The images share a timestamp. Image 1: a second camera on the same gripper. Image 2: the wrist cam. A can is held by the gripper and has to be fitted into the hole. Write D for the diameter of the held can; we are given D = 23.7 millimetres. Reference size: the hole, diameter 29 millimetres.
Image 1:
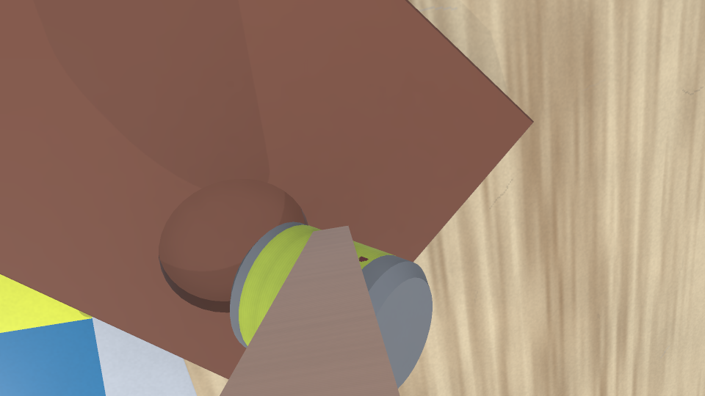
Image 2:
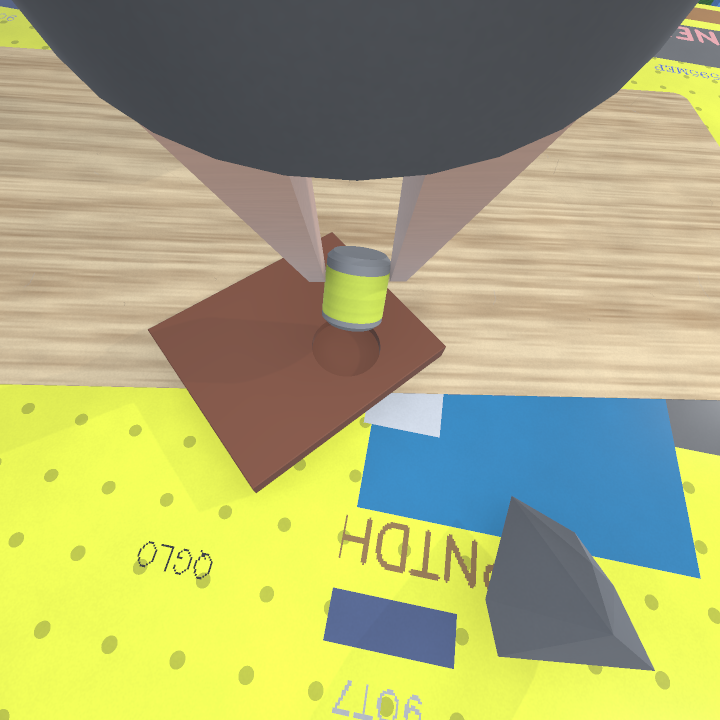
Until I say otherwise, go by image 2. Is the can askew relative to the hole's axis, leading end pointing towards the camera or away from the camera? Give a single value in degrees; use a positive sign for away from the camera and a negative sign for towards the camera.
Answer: -34.5
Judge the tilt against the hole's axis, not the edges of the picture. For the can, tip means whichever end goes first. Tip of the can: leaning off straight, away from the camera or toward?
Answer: Toward
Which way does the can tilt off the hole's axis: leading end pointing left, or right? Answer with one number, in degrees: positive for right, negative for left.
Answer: -2.1
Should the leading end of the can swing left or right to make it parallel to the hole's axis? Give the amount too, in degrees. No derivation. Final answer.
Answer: 2.1° right
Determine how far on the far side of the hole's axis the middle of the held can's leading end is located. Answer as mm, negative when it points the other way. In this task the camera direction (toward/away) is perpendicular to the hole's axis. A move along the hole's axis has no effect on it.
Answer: 3.8
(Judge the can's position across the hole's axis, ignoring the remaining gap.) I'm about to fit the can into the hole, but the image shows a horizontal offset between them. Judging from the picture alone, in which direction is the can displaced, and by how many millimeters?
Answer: Right, 1.0 mm.
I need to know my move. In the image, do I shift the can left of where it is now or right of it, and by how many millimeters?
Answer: Left of it, 1.0 mm
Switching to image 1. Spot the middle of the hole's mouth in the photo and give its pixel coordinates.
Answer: (236, 248)
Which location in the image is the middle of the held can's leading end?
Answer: (271, 283)
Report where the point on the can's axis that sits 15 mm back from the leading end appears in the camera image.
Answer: (337, 311)
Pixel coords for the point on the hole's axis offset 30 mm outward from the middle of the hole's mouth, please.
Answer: (269, 340)
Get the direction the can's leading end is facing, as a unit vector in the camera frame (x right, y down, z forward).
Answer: [-0.80, -0.24, 0.55]
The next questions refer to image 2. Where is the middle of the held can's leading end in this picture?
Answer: (351, 321)
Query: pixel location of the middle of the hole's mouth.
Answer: (346, 345)
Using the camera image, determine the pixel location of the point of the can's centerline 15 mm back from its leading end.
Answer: (356, 284)
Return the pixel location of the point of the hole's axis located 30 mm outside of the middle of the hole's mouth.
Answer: (350, 303)
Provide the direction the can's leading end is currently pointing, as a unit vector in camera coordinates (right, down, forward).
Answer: [-0.13, 0.88, 0.47]
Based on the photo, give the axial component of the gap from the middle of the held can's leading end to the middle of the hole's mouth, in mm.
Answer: 13.2
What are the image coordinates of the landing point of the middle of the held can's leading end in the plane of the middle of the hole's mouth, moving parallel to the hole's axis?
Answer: (349, 338)
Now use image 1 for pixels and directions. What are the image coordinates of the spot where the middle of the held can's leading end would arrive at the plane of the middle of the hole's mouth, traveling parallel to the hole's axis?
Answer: (257, 248)
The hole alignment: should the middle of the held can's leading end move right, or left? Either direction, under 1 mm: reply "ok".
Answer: Left
